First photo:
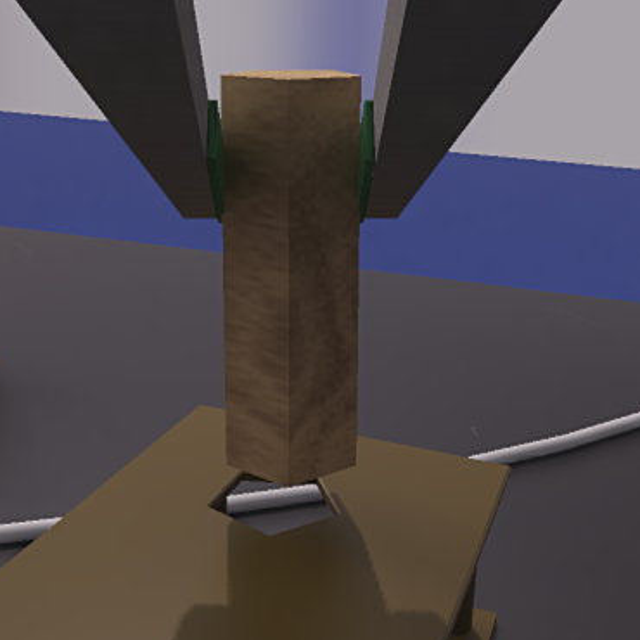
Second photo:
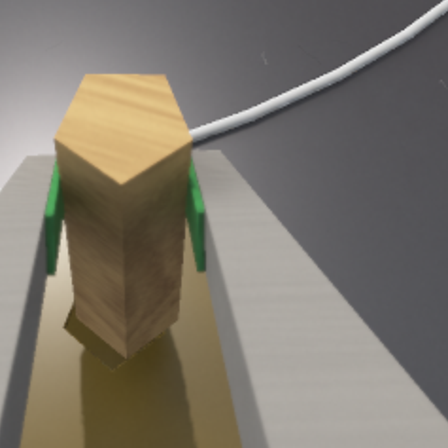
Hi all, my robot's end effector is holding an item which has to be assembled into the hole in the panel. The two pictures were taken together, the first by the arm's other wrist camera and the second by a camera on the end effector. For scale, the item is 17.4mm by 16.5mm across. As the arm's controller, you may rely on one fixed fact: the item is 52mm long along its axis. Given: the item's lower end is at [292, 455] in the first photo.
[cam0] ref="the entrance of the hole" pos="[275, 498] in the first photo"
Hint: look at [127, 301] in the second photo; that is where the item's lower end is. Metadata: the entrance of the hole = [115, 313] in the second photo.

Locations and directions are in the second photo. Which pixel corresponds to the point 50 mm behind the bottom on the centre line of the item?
[123, 127]
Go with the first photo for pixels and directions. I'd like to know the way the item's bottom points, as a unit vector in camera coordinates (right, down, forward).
[-0.01, 0.98, 0.20]
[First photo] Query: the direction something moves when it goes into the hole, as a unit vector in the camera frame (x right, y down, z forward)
[-0.05, 0.98, 0.22]
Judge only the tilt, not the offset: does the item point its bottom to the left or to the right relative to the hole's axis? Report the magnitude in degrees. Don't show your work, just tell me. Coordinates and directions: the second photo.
Right, 3°
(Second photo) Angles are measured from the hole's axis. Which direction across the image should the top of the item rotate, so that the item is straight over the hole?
Right
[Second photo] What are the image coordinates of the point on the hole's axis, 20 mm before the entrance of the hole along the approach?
[117, 261]
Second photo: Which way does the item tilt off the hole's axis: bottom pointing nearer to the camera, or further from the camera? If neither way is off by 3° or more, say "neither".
neither
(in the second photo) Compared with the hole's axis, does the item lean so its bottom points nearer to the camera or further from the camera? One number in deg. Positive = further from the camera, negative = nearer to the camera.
-1
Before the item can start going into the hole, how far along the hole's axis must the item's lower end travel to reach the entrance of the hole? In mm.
7.0 mm
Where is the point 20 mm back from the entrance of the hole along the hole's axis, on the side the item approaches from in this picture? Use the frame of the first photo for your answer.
[281, 362]
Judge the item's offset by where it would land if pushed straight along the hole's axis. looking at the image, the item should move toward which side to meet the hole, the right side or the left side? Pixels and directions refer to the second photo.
the left side
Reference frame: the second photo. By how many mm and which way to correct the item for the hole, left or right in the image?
2.1 mm left
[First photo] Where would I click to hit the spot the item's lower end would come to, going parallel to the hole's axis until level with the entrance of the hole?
[290, 502]
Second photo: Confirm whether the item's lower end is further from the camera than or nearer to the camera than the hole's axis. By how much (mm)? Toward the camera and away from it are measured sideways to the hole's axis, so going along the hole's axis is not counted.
Nearer, 0.8 mm
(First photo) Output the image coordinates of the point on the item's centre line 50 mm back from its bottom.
[291, 87]
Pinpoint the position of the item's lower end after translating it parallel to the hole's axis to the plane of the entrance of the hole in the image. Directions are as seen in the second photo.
[126, 318]
